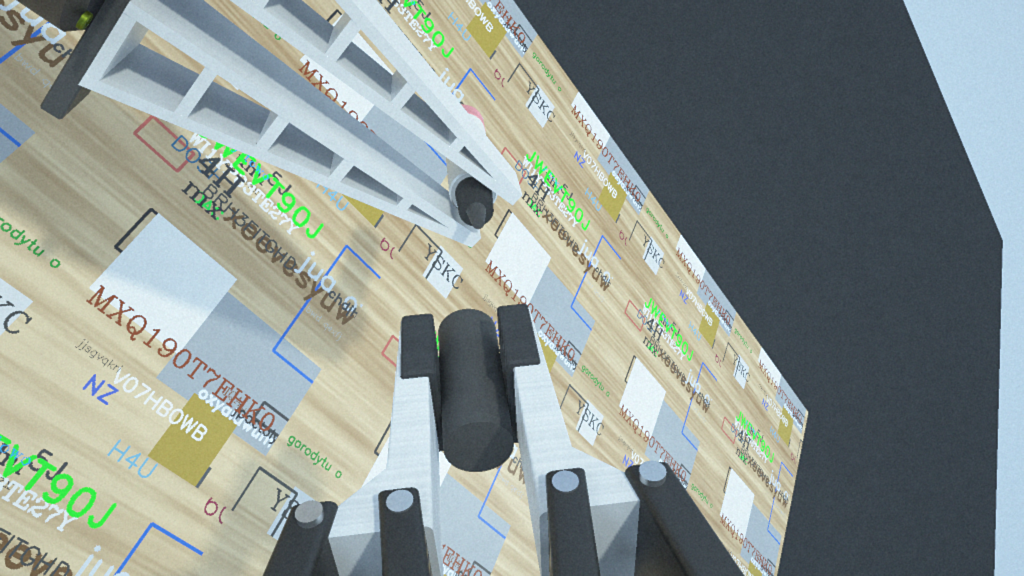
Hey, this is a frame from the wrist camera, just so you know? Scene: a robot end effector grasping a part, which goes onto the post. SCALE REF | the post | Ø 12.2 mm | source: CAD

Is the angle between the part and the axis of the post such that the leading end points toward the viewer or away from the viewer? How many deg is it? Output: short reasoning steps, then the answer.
If it were straight, the part would be seen about 37° from end-on
It's seen about 37° from end-on
Its tail end leans 37 - 37 = 0°
Final answer: 0 degrees

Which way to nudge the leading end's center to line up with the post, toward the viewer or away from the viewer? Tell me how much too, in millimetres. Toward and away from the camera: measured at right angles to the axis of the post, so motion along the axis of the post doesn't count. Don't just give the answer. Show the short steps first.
Leading end at (467, 331), post at (478, 224)
Gap along the axis ≈ 45.7 mm
Pushed straight on, it lands at (457, 241)
Its miss has a component of 15.1 px away from the viewer
Scale that way ≈ 2.86 px/mm
Offset = 15.1 / 2.86 = 5.3 mm
Final answer: 5.3 mm toward

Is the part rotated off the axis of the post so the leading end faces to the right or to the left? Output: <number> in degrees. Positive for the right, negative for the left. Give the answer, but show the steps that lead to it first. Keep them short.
Leading end at (467, 331)
30 mm back along its center line: (475, 413)
If it were straight, that would be at (475, 413)
The difference has a component of 0.0 px to the right
At about 4.54 px/mm, that's 0.0 / 4.54 = 0.0 mm
Its tail end leans asin(0.0 / 30) = 0° that way
Final answer: 0
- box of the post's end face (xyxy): [472, 218, 484, 229]
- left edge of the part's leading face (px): (438, 335)
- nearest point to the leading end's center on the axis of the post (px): (491, 311)
